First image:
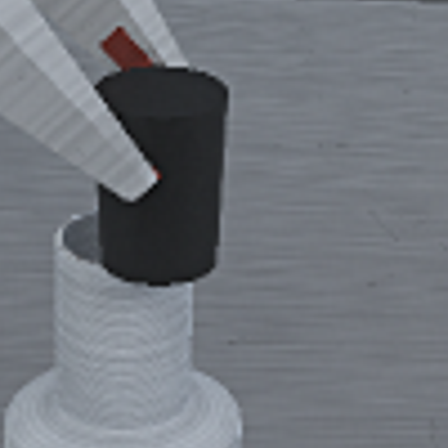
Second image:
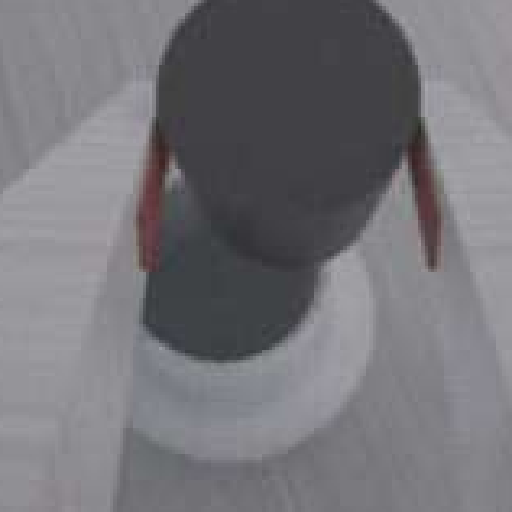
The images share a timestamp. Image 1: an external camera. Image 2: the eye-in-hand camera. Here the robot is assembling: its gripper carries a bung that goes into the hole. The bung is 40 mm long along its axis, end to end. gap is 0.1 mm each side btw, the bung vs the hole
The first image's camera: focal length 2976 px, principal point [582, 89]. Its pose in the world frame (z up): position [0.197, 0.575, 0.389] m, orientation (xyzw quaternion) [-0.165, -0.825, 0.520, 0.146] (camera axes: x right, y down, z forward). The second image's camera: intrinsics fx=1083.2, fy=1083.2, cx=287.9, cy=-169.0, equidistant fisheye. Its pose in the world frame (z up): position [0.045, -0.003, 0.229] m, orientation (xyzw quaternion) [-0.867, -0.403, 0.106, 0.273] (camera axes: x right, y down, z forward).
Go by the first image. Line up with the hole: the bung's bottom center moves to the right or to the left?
left
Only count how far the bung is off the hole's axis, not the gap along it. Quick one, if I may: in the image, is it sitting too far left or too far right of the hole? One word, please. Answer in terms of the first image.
right
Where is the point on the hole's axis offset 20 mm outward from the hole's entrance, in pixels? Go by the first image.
[125, 155]
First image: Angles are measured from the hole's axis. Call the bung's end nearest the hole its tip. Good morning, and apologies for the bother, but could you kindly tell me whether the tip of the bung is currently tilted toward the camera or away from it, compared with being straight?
Toward
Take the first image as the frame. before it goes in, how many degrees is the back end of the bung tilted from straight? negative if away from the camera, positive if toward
-2.3°
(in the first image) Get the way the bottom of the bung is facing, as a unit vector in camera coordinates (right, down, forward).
[-0.07, 0.92, 0.38]
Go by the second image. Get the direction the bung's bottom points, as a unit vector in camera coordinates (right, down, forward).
[0.00, 0.55, 0.84]
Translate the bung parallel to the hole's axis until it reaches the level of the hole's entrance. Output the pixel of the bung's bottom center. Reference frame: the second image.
[288, 185]
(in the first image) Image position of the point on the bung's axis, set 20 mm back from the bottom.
[159, 176]
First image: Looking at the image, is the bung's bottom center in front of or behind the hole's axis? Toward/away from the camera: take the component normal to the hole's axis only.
in front
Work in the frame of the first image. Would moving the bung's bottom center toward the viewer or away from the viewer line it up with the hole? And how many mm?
13.3 mm away
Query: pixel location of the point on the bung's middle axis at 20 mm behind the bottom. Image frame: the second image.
[288, 142]
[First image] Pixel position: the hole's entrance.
[124, 236]
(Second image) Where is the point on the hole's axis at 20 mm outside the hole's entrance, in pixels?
[216, 235]
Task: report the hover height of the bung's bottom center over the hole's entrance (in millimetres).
1.2
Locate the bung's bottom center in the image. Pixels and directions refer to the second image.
[288, 183]
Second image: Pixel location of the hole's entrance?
[220, 266]
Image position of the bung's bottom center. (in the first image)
[158, 260]
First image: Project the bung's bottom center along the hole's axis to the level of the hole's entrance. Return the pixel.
[158, 265]
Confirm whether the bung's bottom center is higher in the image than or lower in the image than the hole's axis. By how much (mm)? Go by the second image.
12.1 mm higher
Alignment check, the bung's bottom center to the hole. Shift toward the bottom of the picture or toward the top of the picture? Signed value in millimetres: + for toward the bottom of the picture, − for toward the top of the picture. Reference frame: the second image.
+12.1
